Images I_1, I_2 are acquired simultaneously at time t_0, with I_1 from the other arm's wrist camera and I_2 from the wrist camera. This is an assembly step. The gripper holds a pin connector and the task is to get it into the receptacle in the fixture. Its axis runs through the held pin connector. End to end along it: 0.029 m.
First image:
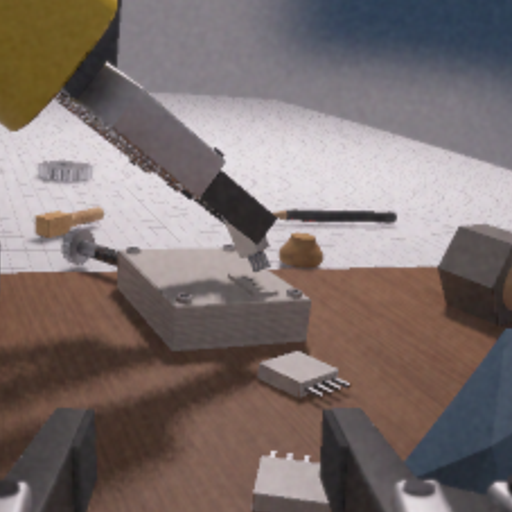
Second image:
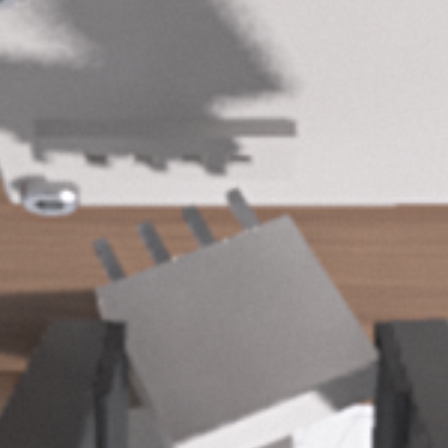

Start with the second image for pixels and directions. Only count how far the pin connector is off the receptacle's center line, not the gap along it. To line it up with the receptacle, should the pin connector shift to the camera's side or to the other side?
the camera's side

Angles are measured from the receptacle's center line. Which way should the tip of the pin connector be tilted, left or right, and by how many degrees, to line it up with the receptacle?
Right, 23 degrees

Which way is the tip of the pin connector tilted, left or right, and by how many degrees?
Left, 23 degrees

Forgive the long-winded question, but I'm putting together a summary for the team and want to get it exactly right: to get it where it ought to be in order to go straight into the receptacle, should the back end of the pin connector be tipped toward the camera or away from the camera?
Away

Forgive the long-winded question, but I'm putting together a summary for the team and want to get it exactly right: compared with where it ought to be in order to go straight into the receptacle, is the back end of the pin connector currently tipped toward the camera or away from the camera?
Toward

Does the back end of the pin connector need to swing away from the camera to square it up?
Yes
